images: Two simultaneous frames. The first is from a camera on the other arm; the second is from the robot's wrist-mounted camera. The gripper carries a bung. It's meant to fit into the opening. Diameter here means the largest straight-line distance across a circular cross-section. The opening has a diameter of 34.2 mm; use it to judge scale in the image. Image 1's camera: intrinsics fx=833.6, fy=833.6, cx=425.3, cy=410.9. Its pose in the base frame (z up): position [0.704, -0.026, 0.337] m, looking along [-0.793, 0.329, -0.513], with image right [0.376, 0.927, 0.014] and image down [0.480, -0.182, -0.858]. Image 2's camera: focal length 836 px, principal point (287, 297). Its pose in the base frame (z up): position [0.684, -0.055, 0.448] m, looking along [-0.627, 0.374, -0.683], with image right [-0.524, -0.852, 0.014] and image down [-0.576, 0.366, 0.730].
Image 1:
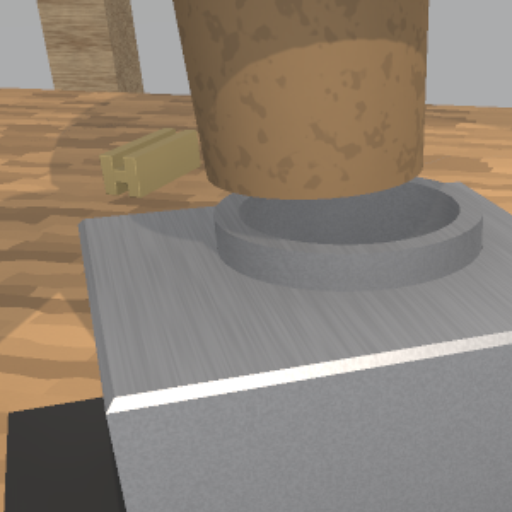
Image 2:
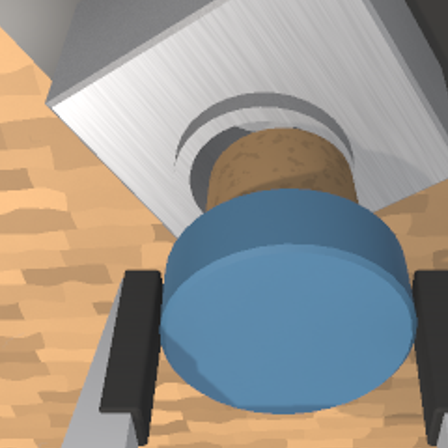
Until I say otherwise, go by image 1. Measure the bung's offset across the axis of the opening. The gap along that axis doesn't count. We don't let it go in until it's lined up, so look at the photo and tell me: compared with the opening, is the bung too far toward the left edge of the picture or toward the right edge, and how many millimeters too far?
Toward the left edge, 5 mm

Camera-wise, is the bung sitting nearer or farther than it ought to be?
nearer

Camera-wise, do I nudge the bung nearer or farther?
farther

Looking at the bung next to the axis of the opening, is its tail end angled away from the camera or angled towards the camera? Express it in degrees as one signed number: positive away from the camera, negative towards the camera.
0

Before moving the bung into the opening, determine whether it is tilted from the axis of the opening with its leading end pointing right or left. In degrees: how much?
Right, 1°
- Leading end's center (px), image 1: (316, 167)
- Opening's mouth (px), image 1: (350, 207)
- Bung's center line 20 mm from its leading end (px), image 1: (304, 18)
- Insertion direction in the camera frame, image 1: [-0.01, 0.86, 0.51]
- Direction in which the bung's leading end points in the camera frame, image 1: [0.01, 0.86, 0.52]
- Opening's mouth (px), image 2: (264, 183)
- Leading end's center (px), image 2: (281, 187)
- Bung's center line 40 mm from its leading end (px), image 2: (288, 324)
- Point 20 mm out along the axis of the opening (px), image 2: (264, 243)
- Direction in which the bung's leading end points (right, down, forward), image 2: [-0.04, -0.73, 0.69]
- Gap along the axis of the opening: 7 mm
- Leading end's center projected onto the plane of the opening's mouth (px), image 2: (281, 167)
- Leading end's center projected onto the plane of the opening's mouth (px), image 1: (318, 214)
